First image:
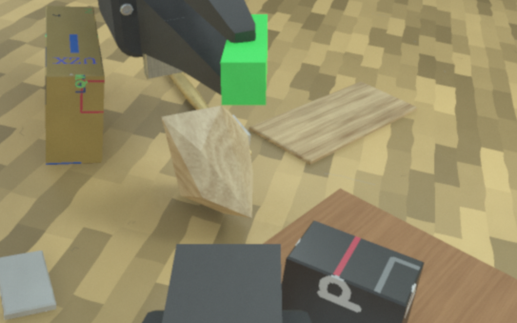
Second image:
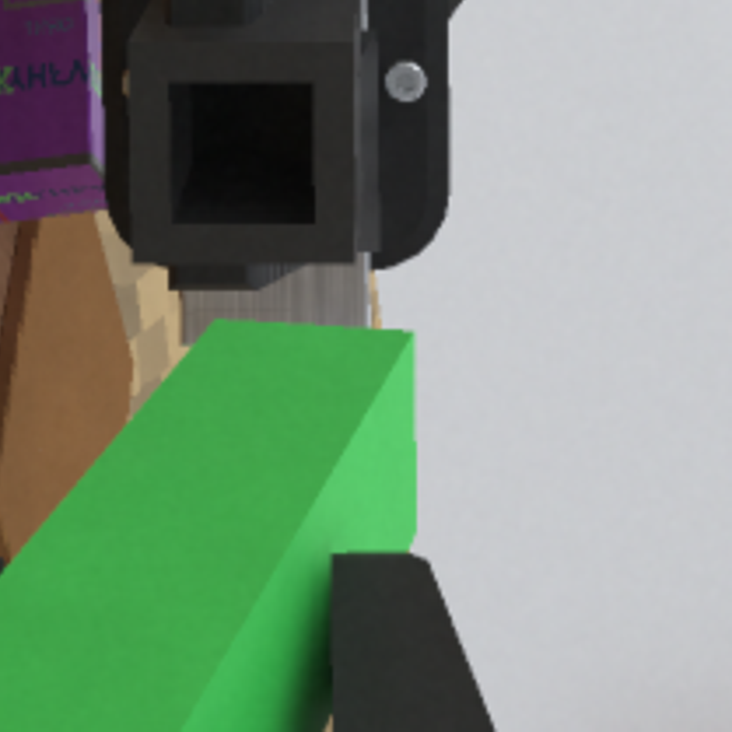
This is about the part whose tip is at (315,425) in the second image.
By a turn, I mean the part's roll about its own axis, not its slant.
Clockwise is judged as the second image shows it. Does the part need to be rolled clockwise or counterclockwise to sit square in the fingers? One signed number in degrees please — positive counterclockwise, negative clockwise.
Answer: 0
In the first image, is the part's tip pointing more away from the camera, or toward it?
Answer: toward
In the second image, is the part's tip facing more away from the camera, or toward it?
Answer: away
